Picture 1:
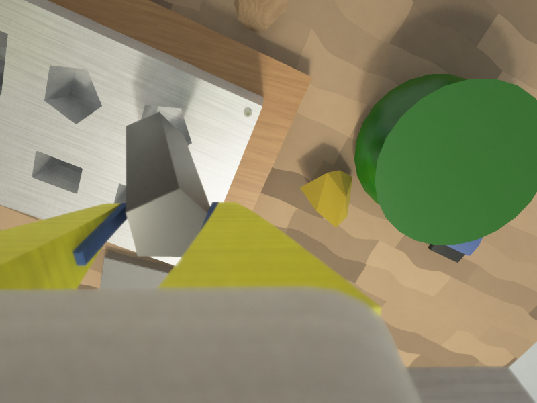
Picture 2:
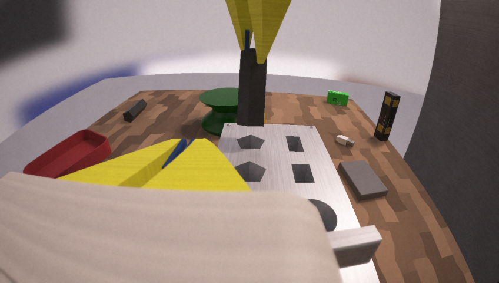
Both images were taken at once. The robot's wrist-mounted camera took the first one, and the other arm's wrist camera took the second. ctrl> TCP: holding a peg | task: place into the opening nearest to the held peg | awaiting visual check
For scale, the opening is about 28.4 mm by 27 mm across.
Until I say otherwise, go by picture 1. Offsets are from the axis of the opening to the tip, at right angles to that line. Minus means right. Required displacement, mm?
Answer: 1.0 mm
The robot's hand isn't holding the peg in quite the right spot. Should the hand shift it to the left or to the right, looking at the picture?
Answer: It should shift it to the left.
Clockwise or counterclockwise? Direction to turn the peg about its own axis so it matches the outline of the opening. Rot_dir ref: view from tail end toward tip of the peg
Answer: Clockwise
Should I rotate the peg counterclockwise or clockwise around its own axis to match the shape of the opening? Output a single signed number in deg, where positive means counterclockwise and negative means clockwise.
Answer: -24.1
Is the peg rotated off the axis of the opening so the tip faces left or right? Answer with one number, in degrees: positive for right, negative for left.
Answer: -19.4
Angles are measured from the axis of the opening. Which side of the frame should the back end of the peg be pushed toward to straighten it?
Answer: Left
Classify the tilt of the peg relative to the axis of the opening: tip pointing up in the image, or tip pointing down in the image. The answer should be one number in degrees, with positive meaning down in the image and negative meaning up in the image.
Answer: -9.8
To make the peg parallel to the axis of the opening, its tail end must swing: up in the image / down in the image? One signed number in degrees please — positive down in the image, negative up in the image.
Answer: -9.8
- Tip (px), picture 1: (154, 139)
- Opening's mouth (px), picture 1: (163, 131)
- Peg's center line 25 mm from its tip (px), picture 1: (159, 163)
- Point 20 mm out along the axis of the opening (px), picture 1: (151, 140)
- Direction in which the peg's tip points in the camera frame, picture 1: [-0.33, -0.52, 0.78]
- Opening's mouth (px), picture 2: (250, 142)
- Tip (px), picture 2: (251, 125)
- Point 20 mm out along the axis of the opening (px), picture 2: (251, 123)
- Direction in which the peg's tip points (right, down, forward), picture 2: [-0.05, 0.99, 0.16]
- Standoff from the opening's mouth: 17.8 mm
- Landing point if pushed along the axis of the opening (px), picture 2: (250, 141)
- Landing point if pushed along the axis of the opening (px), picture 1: (165, 132)
